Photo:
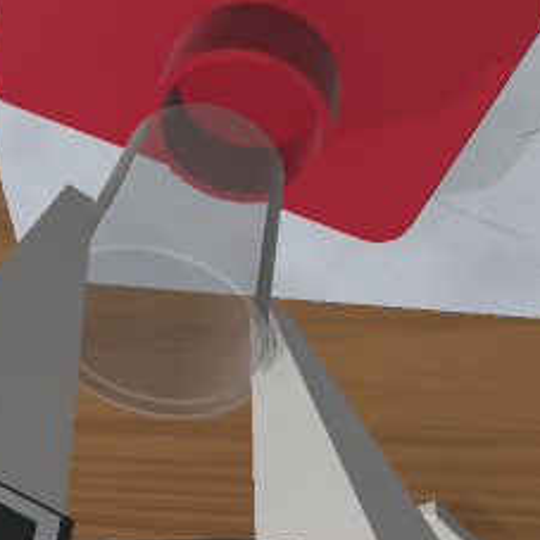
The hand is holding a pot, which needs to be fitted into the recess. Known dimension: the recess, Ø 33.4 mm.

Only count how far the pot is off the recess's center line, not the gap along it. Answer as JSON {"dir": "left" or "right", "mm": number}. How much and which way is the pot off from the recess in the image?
{"dir": "left", "mm": 4}
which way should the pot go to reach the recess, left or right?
right
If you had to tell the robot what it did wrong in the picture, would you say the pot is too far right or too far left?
I'd say it's too far left.
